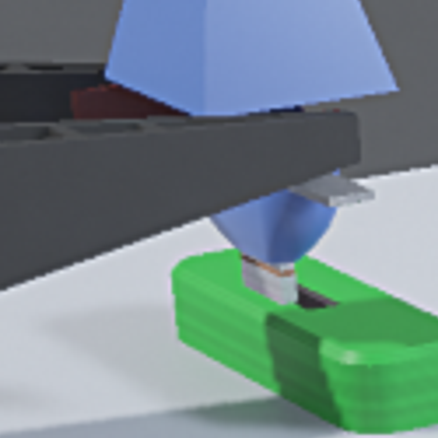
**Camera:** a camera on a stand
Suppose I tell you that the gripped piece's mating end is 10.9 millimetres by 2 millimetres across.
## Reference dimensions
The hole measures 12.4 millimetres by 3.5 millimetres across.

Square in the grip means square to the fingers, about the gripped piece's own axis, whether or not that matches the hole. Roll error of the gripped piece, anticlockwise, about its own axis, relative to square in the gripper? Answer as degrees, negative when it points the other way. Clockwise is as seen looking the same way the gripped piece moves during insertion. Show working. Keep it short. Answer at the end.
Across its tip, its midline runs from (263, 295) to (277, 292)
Square in the fingers, that would run from (263, 295) to (277, 292)
So it's rolled about 0°
=> 0

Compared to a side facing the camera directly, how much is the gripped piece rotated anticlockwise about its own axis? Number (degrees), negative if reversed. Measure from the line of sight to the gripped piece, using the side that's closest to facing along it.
25

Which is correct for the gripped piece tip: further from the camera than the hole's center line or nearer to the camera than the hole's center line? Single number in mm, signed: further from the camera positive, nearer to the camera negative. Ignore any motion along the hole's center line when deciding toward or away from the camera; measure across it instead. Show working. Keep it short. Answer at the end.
Tip at (270, 293), hole at (301, 295)
Gap along the axis ≈ 5.4 mm
Pushed straight in, it lands at (274, 335)
Its miss has a component of 38.3 px nearer to the camera
Scale that way ≈ 2.24 px/mm
Offset = 38.3 / 2.24 = 17.1 mm
=> -17.1
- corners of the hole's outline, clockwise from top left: (267, 287), (291, 282), (335, 304), (311, 308)
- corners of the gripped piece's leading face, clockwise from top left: (244, 285), (258, 283), (296, 302), (282, 304)
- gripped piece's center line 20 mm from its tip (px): (255, 135)
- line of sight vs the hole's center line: 74°
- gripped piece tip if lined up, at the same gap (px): (297, 255)
